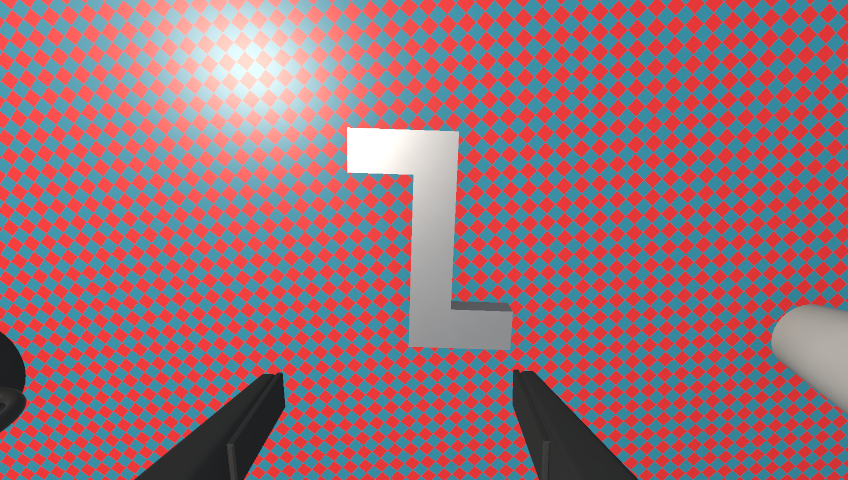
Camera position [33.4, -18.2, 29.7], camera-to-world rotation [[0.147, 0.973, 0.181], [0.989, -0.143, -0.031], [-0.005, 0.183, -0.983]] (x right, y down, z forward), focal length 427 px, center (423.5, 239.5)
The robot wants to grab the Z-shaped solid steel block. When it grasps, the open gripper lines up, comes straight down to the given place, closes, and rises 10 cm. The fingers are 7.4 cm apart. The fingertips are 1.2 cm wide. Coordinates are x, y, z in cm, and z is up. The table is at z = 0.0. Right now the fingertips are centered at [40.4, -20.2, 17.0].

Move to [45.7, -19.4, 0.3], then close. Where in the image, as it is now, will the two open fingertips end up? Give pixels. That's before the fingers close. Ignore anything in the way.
[383, 333] and [485, 331]

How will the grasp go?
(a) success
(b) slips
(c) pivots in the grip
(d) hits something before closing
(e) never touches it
d

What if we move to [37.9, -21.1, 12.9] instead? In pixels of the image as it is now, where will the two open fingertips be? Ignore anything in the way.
[280, 284] and [462, 282]

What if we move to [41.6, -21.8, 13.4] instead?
[279, 375] and [459, 373]

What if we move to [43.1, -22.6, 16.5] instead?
[236, 460] and [448, 458]

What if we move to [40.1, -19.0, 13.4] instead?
[339, 331] and [523, 329]
